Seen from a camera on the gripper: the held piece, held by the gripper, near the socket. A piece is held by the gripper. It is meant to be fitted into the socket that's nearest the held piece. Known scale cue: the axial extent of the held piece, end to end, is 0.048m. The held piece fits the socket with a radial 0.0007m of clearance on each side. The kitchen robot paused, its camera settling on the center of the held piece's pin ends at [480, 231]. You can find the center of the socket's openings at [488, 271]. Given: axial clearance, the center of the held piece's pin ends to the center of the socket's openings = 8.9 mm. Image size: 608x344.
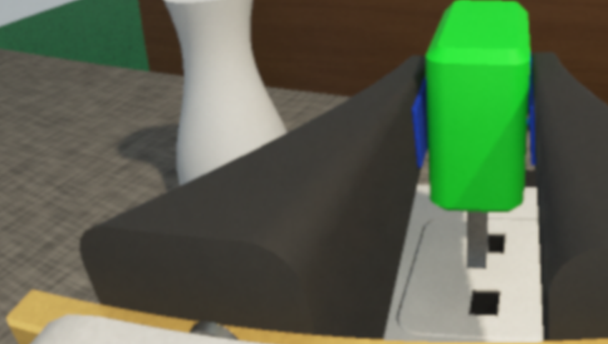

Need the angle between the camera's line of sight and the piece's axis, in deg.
55

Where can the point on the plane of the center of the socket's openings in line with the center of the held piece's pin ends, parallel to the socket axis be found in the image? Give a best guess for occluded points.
[481, 262]

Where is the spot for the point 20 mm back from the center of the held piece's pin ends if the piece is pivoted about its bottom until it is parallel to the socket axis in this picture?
[477, 152]

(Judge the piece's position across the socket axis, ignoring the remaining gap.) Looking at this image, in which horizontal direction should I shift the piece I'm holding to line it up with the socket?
To the right.

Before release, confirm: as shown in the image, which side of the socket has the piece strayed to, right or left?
Left

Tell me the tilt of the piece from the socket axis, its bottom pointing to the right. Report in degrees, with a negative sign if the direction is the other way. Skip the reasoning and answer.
-2

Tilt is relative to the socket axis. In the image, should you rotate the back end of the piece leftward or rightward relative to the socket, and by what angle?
Leftward, 2°

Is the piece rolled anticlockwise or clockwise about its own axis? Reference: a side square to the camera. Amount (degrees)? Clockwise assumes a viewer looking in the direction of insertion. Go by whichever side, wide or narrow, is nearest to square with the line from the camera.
3 deg clockwise

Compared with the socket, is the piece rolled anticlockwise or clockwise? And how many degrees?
2 deg anticlockwise

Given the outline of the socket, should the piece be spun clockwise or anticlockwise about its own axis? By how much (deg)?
2 deg clockwise

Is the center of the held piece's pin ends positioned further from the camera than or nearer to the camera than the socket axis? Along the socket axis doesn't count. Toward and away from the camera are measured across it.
further

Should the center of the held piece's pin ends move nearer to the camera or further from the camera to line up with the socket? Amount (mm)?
3 mm nearer

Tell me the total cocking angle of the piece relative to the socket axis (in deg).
2
